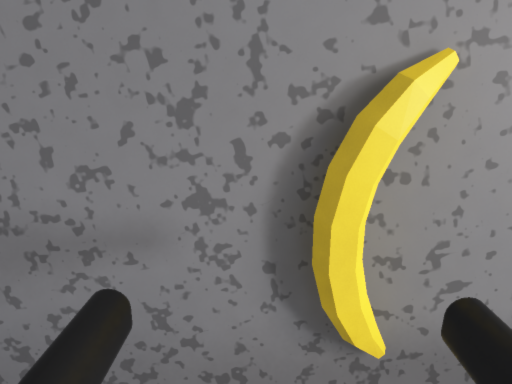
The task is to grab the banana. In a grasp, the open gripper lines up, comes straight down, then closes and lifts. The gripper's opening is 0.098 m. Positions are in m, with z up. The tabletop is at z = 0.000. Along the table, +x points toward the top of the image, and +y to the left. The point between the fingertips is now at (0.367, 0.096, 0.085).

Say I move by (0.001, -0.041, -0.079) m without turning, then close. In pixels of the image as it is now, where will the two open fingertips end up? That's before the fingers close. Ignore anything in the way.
(261, 223) and (443, 227)

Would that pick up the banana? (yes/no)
yes

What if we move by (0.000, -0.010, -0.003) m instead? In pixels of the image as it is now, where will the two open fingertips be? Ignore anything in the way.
(164, 309) and (468, 317)

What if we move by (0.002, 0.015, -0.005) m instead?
(92, 299) and (388, 306)

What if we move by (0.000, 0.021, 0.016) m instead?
(34, 350) and (396, 359)

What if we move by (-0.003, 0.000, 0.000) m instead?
(132, 322) and (440, 330)

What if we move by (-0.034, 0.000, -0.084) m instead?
(190, 276) and (358, 280)

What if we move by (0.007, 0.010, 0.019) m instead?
(64, 337) and (445, 346)

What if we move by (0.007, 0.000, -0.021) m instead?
(151, 261) and (415, 267)
